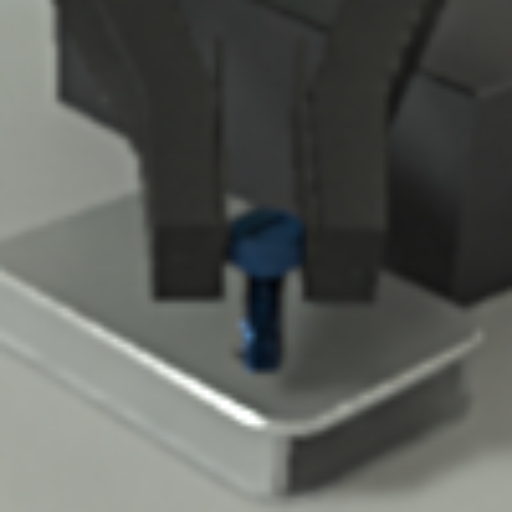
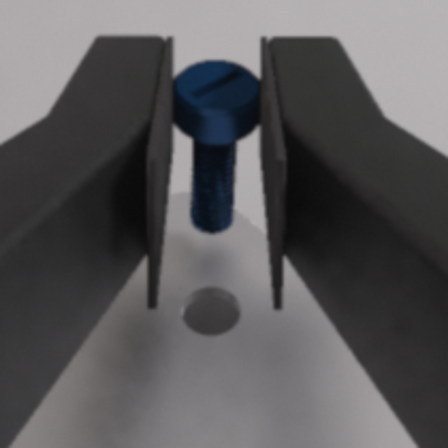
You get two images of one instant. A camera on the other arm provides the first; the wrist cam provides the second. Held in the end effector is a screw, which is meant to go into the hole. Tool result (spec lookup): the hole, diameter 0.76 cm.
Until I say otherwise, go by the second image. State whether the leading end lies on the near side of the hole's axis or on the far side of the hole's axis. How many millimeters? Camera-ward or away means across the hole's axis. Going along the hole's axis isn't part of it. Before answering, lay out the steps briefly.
The second image: leading end at [211, 219], hole at [211, 310]
The first image: leading end at [262, 364], hole at [256, 350]
Let g be the gap along the axis, d the offset away from the second image's camera, and s the offset to the right in the second image
s ≈ 0.0 mm
In the second image it looks 11.6 mm out along the axis: 0.63 g + 0.78 d = 11.6
In the first image it looks -2.0 mm out along the axis: 0.87 g - 0.5 d - 0.04 s = -2.0
Solving: g = 4.3 mm, d = 11.4 mm
Answer: far side, 11.4 mm
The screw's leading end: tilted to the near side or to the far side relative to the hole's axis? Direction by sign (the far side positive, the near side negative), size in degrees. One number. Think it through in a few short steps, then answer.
If it were straight, the screw would be seen about 43° from end-on
It's seen about 45° from end-on
Its rear end leans 45 - 43 = 2° to the far side, so its leading end points to the near side
Answer: -2
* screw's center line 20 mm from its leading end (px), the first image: [266, 243]
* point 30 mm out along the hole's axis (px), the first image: [266, 168]
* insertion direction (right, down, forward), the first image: [-0.04, 0.84, 0.55]
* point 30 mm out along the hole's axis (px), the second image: [211, 133]
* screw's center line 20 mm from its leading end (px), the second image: [216, 101]
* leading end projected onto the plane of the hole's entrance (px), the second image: [211, 241]
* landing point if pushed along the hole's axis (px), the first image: [261, 389]
